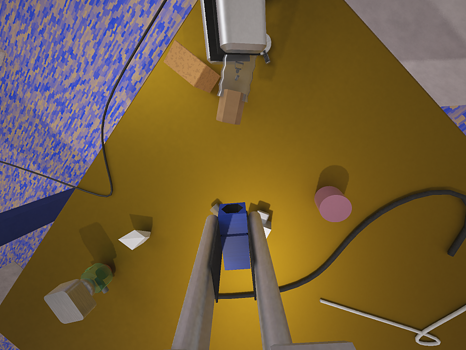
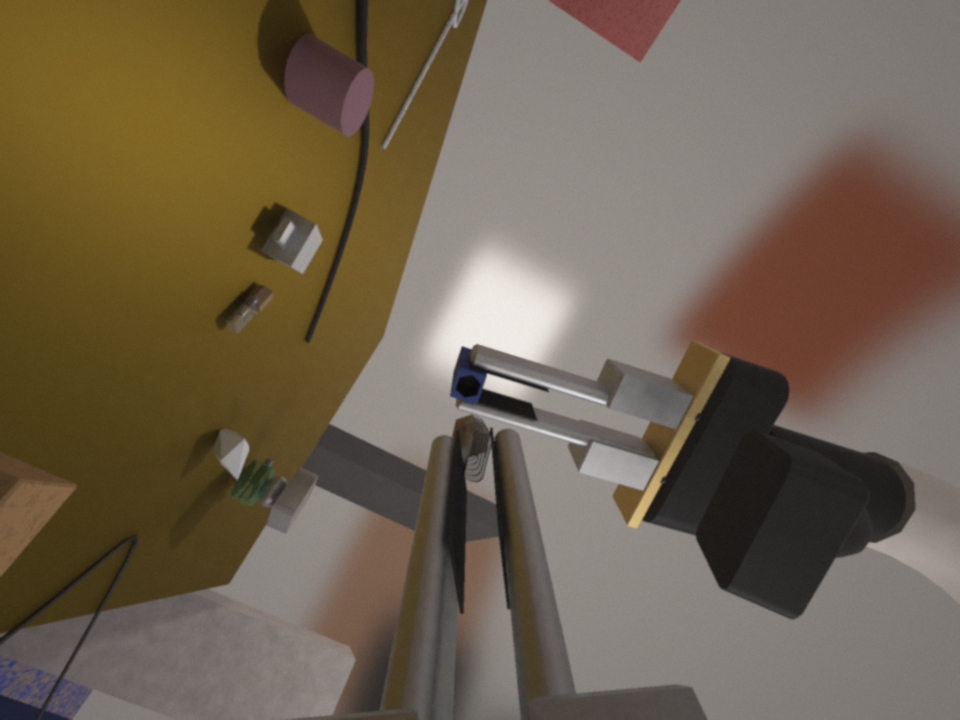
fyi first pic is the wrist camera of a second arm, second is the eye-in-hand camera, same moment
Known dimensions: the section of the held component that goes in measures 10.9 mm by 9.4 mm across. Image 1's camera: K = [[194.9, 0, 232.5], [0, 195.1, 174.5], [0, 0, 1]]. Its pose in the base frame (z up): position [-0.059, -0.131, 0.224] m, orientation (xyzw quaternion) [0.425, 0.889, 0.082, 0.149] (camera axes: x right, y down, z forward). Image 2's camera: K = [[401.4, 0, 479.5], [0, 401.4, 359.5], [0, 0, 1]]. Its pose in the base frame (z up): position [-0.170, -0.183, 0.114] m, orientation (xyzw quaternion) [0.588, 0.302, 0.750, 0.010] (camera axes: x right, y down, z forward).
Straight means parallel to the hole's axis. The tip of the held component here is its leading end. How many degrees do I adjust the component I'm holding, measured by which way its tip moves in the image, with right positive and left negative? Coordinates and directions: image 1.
17°
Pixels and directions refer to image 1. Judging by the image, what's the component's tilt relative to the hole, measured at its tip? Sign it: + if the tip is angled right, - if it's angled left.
-17°
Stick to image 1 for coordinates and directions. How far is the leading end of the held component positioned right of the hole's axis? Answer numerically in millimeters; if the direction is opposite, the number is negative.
1.9
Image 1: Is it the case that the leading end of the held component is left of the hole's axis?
no
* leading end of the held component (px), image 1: [228, 122]
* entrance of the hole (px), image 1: [232, 208]
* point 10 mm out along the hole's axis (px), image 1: [230, 190]
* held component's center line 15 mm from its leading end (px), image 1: [234, 86]
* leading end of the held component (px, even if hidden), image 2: [468, 430]
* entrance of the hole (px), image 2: [468, 386]
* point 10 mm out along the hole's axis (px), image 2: [468, 395]
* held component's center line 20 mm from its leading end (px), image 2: [474, 446]
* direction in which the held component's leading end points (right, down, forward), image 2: [-0.11, -0.05, 0.99]
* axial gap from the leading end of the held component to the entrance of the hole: 42.0 mm
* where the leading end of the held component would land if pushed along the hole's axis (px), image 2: [469, 382]
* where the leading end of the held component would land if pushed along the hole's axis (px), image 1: [236, 208]
